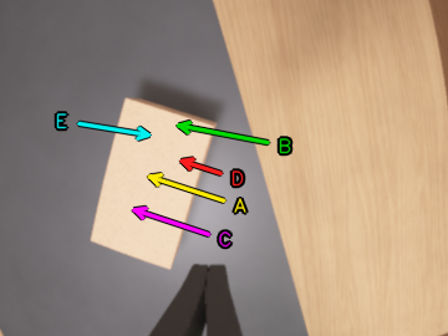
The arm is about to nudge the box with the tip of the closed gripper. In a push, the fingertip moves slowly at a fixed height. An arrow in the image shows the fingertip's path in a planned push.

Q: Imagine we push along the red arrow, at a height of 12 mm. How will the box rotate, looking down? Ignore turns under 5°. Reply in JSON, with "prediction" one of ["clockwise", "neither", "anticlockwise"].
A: {"prediction": "anticlockwise"}
